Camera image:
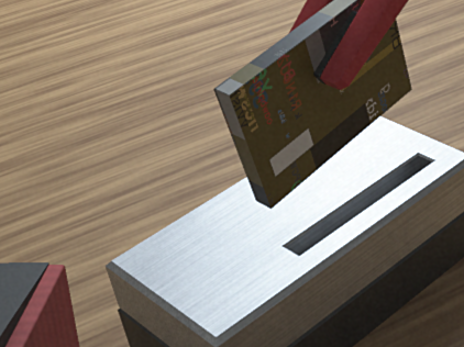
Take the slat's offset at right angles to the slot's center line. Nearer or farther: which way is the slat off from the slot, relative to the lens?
Nearer
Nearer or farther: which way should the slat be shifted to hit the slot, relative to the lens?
Farther
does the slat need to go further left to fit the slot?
no
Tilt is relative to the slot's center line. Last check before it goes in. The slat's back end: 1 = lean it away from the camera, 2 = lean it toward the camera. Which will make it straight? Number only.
1
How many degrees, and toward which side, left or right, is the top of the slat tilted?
6 degrees, left
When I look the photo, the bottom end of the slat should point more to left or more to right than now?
left
